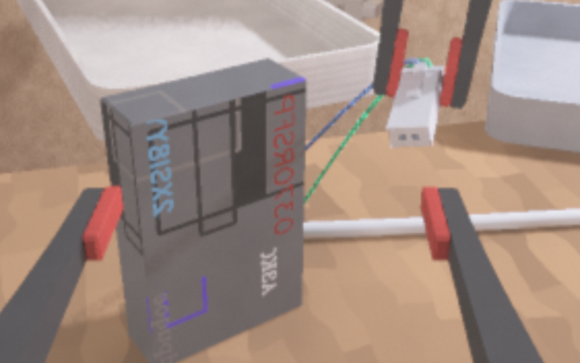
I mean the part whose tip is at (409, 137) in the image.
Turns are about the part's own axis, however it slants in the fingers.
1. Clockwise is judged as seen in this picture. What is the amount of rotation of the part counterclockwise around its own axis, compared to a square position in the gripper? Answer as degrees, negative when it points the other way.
17
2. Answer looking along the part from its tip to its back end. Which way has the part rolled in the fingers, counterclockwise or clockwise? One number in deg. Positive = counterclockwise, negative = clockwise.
17
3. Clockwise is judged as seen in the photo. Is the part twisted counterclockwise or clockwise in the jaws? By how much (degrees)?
Counterclockwise, 17 deg
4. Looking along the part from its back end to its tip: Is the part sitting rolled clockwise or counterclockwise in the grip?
Clockwise
